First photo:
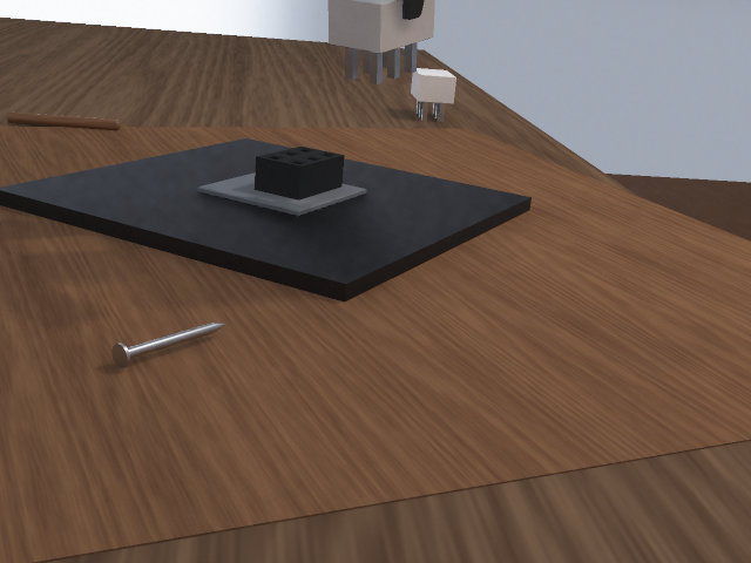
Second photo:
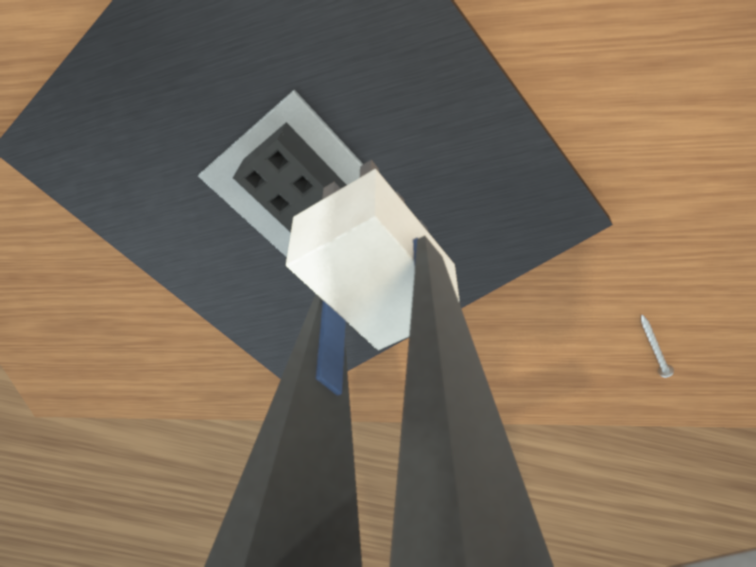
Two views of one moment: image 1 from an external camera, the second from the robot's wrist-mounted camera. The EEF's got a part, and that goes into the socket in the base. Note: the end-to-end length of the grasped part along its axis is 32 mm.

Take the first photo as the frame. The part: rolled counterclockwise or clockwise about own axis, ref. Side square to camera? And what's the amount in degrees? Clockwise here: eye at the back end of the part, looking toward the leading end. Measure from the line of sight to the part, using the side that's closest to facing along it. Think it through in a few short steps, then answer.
Across its leading end, its midline runs from (365, 71) to (397, 78)
Square to the camera, that would run from (362, 74) to (400, 75)
So it's rolled about 36° clockwise
So: Clockwise, 36°

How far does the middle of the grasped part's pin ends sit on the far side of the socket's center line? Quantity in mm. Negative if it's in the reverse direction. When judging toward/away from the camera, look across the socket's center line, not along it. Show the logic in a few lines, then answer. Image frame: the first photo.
The first photo: leading end at (381, 74), socket at (301, 155)
The second photo: leading end at (376, 208), socket at (290, 195)
Let g be the gap along the axis, d the offset away from the first photo's camera, and s the offset to the right in the first photo
s ≈ 31.1 mm
In the first photo it looks 34.8 mm out along the axis: 0.98 g + 0.21 d - 0.01 s = 34.8
In the second photo it looks 23.1 mm across the axis (right is positive): -1.0 d - 0.1 s = 23.1
Solving: g = 41.4 mm, d = -26.2 mm
So: -26.2

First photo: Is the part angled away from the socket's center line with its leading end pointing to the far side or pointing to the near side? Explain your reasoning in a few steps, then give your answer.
If it were straight, the part would be seen about 83° from end-on
It's seen about 76° from end-on
Its back end leans 83 - 76 = 7° to the near side, so its leading end points to the far side
So: Far side

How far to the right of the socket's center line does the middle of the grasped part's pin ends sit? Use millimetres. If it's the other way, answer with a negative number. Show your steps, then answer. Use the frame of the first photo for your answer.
Leading end at (381, 74), socket at (301, 155)
Gap along the axis ≈ 41.4 mm
Pushed straight in, it lands at (372, 174)
Its miss has a component of 72.5 px right
Scale that way ≈ 2.33 px/mm
Offset = 72.5 / 2.33 = 31.1 mm
So: 31.1

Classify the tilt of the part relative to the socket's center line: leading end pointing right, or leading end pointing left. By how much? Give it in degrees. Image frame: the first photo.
Right, 4°

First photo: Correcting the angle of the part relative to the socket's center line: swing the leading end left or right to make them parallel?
Left

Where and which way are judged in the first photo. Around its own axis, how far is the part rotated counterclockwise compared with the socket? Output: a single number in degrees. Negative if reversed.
-6
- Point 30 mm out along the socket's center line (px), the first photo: (305, 87)
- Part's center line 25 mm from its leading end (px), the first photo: (382, 12)
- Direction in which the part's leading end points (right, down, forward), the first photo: [-0.02, 0.90, 0.43]
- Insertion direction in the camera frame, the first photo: [-0.09, 0.95, 0.31]
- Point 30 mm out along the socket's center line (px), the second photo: (271, 242)
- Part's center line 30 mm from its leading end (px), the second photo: (376, 284)
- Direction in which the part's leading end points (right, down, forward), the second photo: [0.00, -0.70, 0.72]
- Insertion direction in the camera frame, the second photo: [0.09, -0.61, 0.78]
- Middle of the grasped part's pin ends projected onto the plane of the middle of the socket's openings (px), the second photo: (388, 143)

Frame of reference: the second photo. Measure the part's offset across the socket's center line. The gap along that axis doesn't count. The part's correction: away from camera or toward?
Away from the camera.

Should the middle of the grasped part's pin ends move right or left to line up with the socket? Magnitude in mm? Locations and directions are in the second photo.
Left, 26.7 mm

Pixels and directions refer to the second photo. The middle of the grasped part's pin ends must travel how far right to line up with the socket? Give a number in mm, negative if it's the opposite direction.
-26.7
